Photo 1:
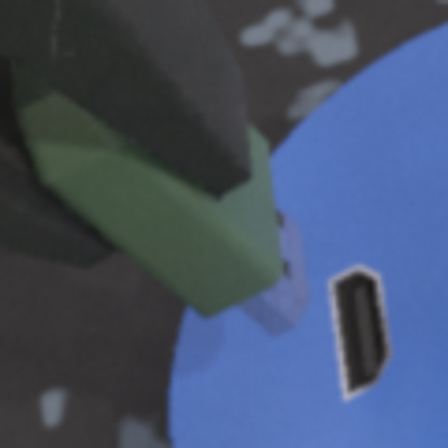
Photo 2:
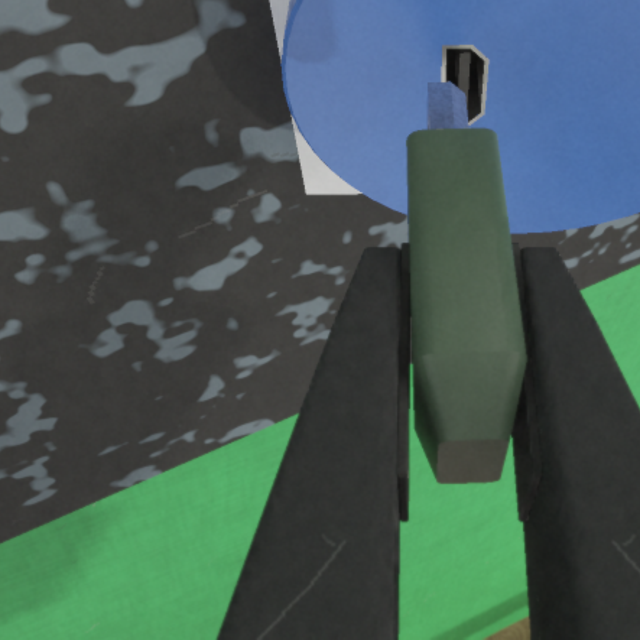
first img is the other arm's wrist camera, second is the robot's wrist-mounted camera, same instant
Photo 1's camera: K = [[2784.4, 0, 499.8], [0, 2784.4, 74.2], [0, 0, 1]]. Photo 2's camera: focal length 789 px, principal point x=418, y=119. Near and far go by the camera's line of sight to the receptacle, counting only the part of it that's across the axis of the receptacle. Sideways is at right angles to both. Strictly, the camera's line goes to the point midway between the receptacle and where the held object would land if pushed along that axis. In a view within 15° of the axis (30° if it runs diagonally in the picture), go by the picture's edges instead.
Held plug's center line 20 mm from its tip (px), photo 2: x=455, y=261
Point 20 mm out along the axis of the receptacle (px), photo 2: x=472, y=211
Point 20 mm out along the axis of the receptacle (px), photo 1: x=245, y=226
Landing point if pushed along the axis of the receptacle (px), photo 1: x=334, y=315
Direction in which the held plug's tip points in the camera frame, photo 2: [-0.04, -0.75, 0.66]
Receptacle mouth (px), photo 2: x=463, y=88
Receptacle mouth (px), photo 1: x=361, y=327
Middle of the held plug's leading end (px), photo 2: x=445, y=120
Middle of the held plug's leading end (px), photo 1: x=287, y=274

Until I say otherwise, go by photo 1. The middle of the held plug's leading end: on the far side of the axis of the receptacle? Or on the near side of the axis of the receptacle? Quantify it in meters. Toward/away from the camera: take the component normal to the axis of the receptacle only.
0.0041 m to the far side

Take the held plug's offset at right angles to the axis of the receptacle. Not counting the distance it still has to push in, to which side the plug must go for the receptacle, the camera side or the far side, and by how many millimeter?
To the camera side, 4.1 mm.
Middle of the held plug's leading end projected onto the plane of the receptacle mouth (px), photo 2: x=443, y=71
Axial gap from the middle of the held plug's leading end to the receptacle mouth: 0.0084 m

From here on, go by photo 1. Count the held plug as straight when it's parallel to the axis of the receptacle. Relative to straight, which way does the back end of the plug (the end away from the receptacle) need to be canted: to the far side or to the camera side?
Far side

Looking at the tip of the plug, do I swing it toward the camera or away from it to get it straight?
Toward

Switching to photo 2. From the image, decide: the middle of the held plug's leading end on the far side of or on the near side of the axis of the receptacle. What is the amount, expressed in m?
0.0032 m to the near side

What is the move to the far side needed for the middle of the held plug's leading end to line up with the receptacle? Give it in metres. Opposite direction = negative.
+0.0032
